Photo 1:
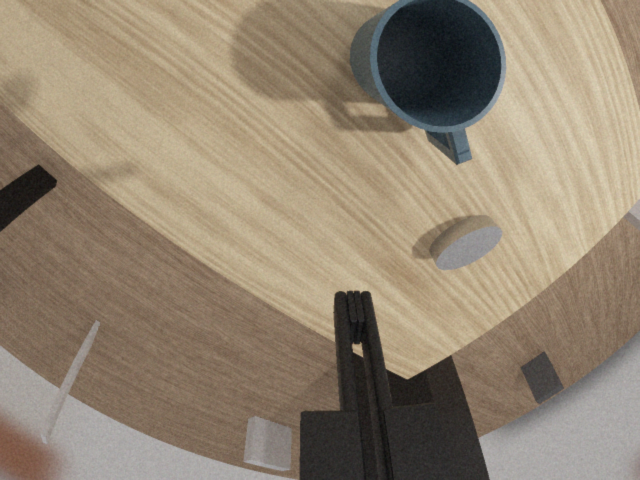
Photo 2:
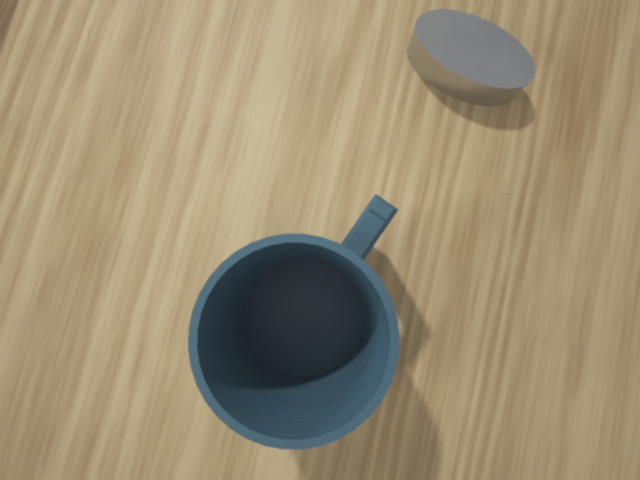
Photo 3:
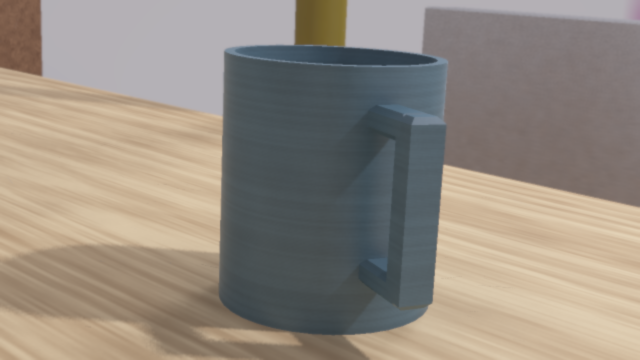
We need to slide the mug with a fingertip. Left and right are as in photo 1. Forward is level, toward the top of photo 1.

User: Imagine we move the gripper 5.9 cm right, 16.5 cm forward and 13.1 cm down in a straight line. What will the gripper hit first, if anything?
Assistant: The mug
